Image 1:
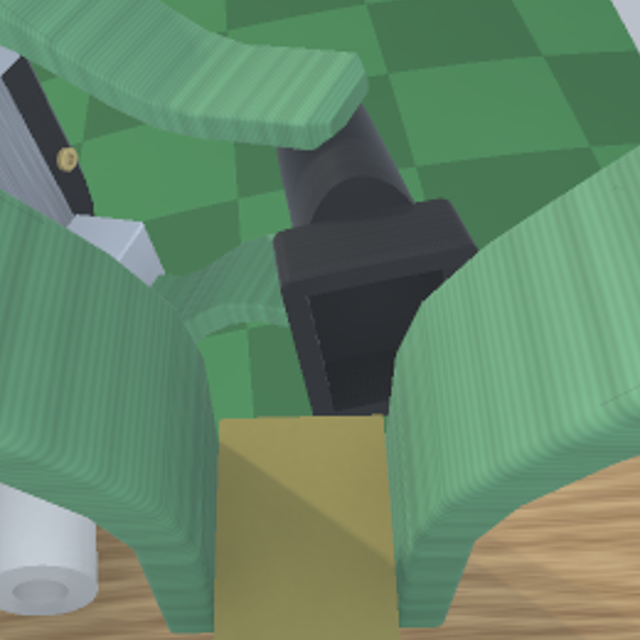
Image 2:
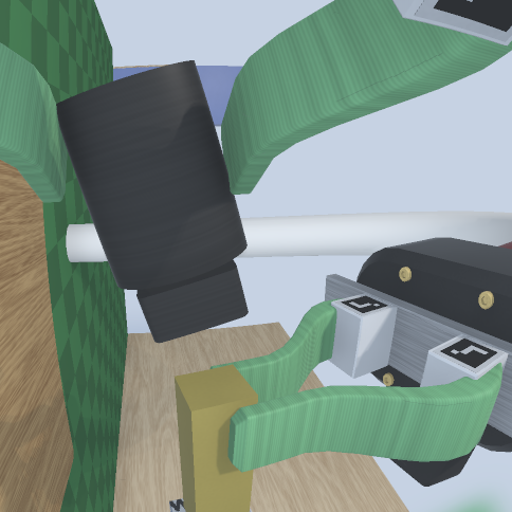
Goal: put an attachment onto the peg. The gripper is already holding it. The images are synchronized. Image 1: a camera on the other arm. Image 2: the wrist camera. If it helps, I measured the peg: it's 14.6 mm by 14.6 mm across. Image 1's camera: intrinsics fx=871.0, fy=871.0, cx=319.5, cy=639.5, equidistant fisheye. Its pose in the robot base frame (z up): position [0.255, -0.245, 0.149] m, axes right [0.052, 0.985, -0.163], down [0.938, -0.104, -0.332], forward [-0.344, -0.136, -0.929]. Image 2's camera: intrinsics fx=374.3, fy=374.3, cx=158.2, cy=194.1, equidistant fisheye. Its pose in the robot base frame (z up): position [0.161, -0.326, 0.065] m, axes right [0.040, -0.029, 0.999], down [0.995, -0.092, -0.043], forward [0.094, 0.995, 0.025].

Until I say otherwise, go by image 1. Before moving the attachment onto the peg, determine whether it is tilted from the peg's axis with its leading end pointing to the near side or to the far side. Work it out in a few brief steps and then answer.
Leading end at (393, 341)
50 mm back along its center line: (332, 167)
If it were straight, that would be at (364, 94)
The difference has a component of 64.5 px to the far side
At about 5.26 px/mm, that's 64.5 / 5.26 = 12.3 mm
Its back end leans asin(12.3 / 50) = 14° that way, so its leading end points to the near side
Answer: near side

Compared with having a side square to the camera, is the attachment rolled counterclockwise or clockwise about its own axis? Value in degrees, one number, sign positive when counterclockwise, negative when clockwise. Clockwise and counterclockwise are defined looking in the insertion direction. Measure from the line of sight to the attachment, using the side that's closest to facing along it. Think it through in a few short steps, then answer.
Across its leading end, its midline runs from (299, 362) to (486, 324)
Square to the camera, that would run from (302, 371) to (484, 314)
So it's rolled about 7° counterclockwise
Answer: 7

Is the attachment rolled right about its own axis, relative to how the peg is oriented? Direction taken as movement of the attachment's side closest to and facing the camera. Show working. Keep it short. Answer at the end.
Across its leading end, its midline runs from (299, 362) to (486, 324)
Matched to the peg, that would run from (297, 348) to (485, 337)
So it's rolled about 10° left
Answer: no

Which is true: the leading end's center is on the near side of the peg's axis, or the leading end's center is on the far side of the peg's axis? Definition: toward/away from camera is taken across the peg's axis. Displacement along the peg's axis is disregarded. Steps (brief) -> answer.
Image 1: leading end at (393, 341), peg at (302, 461)
Image 2: leading end at (195, 307), peg at (214, 386)
Let g be the gap along the axis, d the offset away from image 1's camera, and s the offset to the right in image 1
s ≈ 9.9 mm
In image 1 it looks 12.9 mm out along the axis: 0.83 g - 0.55 d + 0.04 s = 12.9
In image 2 it looks -3.6 mm across the axis (right is positive): -0.97 d - 0.24 s = -3.6
Solving: g = 15.9 mm, d = 1.3 mm
Answer: far side

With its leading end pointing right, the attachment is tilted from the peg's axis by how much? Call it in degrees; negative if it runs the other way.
6

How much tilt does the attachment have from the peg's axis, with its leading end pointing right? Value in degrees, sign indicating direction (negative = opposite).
6

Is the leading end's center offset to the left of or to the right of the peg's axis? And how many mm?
9.9 mm right
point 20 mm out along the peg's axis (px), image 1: (299, 311)
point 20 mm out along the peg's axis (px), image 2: (211, 304)
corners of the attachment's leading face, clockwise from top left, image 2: (151, 299), (228, 275), (250, 315), (154, 345)
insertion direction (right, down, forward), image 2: [0.08, 0.99, 0.08]
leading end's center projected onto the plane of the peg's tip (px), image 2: (198, 365)
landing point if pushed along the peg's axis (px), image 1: (405, 462)

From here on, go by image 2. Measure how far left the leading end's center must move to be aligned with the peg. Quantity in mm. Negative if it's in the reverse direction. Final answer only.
-3.4

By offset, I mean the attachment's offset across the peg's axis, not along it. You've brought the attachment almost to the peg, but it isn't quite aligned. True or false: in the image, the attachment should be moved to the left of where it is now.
False
